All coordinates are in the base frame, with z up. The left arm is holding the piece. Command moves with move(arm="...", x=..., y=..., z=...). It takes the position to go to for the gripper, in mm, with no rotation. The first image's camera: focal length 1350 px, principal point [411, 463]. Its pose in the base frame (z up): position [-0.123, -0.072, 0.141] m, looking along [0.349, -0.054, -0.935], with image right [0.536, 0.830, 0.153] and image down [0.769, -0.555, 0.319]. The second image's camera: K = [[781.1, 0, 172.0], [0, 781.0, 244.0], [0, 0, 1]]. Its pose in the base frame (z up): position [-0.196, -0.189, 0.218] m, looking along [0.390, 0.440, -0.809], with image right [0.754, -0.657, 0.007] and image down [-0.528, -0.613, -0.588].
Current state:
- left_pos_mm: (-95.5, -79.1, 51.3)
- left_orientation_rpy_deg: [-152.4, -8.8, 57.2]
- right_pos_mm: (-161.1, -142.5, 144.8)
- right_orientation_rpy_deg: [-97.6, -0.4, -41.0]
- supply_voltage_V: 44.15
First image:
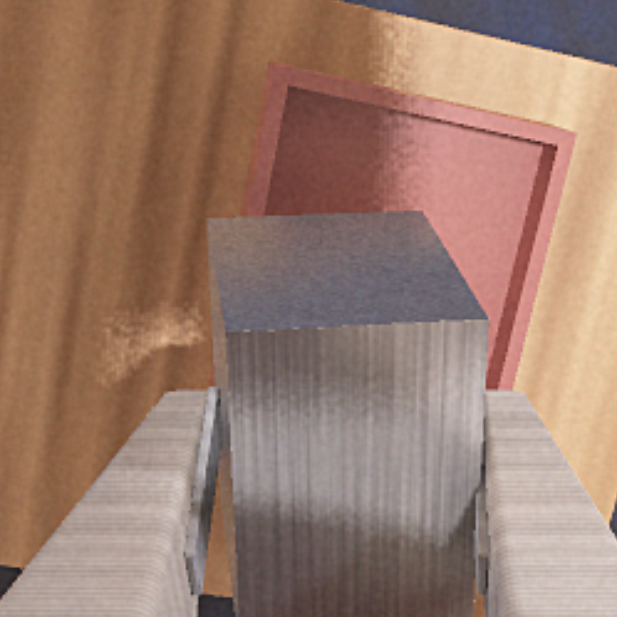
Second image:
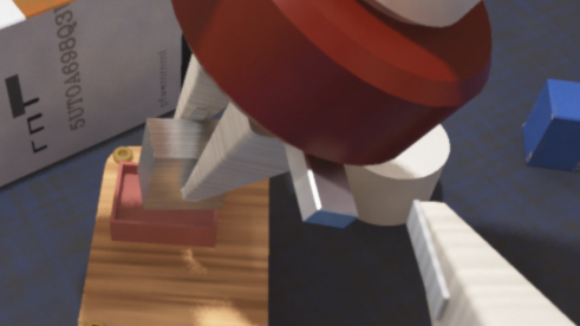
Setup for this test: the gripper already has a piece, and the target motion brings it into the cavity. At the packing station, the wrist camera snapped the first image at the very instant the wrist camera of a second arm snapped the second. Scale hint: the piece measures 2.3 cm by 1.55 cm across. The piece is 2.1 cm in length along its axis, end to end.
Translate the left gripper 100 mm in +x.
move(arm="left", x=4.5, y=-79.1, z=51.3)

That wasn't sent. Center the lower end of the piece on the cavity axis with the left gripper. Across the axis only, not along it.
move(arm="left", x=-94.2, y=-72.1, z=51.3)
